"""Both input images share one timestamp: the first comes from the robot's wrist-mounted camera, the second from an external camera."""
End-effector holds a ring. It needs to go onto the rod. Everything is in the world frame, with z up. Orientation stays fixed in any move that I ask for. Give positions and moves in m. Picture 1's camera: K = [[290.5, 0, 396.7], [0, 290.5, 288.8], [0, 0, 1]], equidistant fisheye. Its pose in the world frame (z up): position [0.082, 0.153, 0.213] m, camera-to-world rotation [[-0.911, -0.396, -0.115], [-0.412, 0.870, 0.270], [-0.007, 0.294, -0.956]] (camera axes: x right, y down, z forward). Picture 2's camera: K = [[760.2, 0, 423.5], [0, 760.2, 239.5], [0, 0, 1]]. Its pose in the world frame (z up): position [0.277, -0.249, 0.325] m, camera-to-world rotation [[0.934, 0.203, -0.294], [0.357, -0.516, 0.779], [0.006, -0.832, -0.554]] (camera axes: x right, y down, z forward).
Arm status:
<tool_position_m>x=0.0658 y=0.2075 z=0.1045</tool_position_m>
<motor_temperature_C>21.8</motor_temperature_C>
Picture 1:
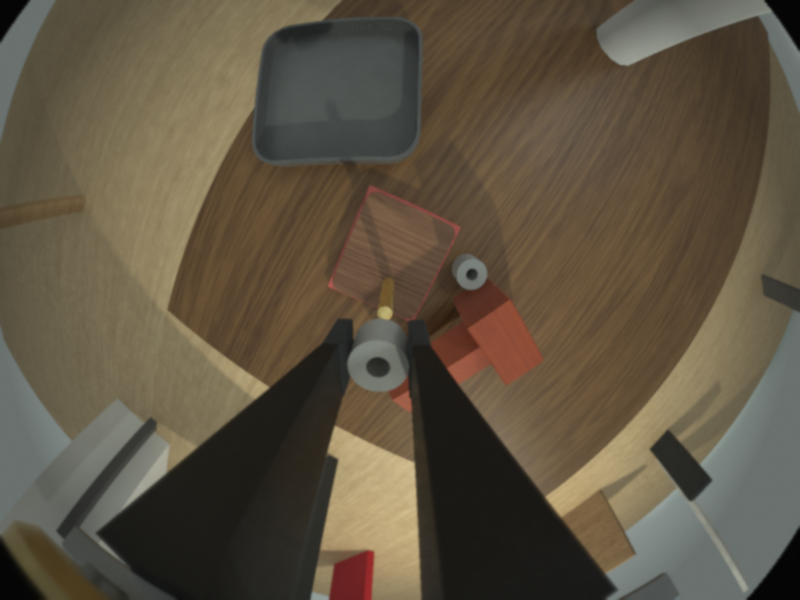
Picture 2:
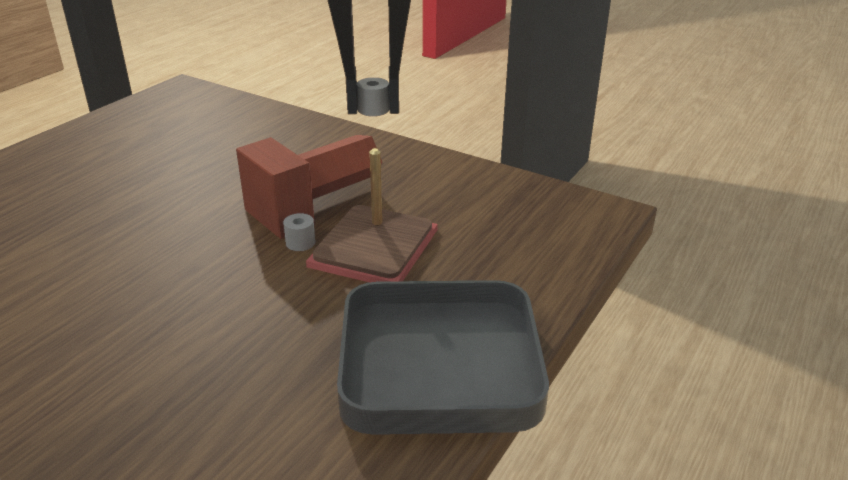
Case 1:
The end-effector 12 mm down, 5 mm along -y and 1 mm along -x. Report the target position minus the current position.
x=-0.0010 y=-0.0050 z=-0.0120
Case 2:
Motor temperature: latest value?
21.8 C
